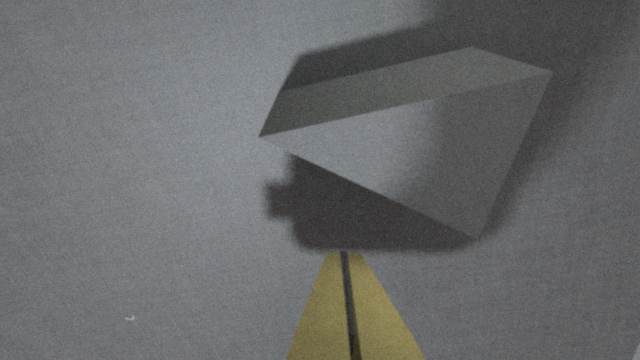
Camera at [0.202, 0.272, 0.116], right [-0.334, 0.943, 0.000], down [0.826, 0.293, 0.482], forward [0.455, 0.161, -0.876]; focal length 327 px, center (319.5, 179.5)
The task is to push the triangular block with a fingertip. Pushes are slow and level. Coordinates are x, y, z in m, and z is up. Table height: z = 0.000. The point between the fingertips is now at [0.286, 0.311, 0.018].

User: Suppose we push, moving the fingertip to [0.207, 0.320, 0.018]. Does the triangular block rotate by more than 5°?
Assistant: Yes

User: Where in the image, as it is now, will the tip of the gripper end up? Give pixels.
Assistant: [468, 81]

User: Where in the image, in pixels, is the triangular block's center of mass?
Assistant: [408, 127]

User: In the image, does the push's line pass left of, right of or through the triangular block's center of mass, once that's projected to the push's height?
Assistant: Right of it

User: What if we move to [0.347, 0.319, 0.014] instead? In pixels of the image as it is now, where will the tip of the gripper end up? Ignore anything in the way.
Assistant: [311, 349]

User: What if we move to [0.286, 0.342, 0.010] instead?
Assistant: [406, 269]

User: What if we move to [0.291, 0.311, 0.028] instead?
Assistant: [338, 293]

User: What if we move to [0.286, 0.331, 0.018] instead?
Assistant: [388, 277]
